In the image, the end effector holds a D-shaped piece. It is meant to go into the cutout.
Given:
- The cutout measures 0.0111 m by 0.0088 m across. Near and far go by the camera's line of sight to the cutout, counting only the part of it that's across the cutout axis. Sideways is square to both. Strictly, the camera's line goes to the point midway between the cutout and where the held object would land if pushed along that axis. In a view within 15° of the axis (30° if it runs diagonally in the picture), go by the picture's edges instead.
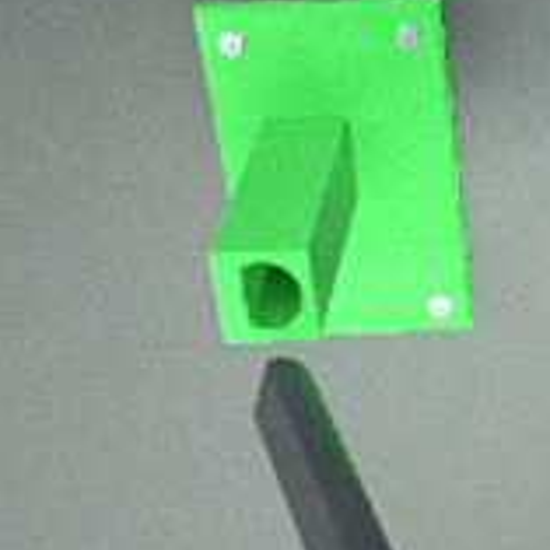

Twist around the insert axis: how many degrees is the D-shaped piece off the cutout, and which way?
22°, clockwise

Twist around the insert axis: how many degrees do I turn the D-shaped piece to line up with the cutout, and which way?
22°, counterclockwise

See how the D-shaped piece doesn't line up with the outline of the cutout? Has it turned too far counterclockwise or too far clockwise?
clockwise

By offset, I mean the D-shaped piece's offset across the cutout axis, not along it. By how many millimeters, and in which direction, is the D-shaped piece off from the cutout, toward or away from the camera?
7 mm away from the camera

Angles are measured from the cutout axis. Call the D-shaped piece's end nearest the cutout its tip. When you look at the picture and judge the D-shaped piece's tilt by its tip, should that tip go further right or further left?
The tip should go further right.

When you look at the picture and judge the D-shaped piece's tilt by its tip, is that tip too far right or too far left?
The tip is too far left.

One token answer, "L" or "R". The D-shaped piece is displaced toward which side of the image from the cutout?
R

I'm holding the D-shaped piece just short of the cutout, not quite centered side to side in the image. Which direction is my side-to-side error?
Rightward.
